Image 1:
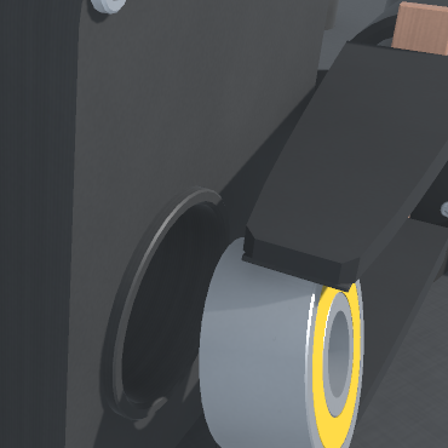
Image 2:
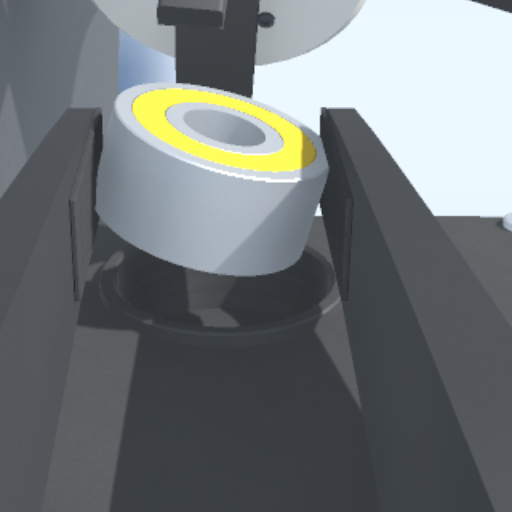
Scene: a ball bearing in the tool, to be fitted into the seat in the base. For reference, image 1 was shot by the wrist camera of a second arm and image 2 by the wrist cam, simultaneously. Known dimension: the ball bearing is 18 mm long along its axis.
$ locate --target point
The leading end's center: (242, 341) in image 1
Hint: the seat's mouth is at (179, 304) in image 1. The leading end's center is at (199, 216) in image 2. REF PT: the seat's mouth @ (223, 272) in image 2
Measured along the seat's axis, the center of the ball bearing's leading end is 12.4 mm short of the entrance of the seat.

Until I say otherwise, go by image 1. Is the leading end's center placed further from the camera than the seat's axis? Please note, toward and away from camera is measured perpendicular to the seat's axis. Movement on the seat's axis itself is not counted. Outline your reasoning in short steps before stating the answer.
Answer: Image 1: leading end at (242, 341), seat at (179, 304)
Image 2: leading end at (199, 216), seat at (223, 272)
Let g be the gap along the axis, d the offset away from image 1's camera, and s the offset downward in image 1
s ≈ 1.9 mm
In image 1 it looks 13.3 mm out along the axis: 0.94 g + 0.35 d = 13.3
In image 2 it looks 9.9 mm out along the axis: 0.9 g - 0.35 d + 0.26 s = 9.9
Solving: g = 12.3 mm, d = 4.9 mm
Final answer: yes

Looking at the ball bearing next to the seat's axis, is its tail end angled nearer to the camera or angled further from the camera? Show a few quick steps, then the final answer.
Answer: Leading end at (242, 341)
10 mm back along its center line: (295, 348)
If it were straight, that would be at (293, 361)
The difference has a component of 1.2 px nearer to the camera
At about 1.14 px/mm, that's 1.2 / 1.14 = 1.1 mm
Its tail end leans asin(1.1 / 10) = 6° that way, so its leading end points further from the camera
Final answer: nearer
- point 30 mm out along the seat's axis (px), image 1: (335, 366)
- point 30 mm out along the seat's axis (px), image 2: (224, 118)
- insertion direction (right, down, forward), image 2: [0.00, 0.95, 0.30]
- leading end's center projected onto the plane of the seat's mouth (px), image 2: (199, 279)
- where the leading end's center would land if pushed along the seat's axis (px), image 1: (183, 317)

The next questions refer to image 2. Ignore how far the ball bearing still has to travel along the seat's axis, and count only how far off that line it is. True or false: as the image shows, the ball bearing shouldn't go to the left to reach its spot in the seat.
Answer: True
